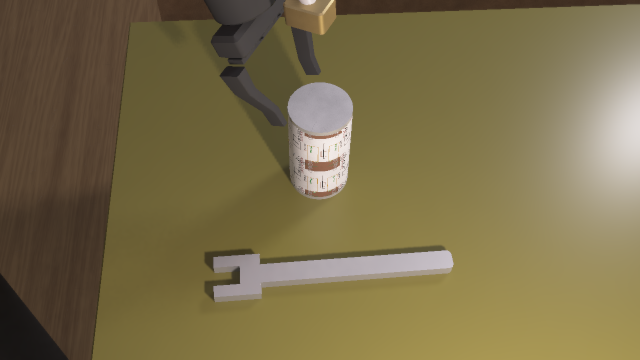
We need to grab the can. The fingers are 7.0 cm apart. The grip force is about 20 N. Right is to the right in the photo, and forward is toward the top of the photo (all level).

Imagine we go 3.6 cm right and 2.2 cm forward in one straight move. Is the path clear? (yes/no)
no
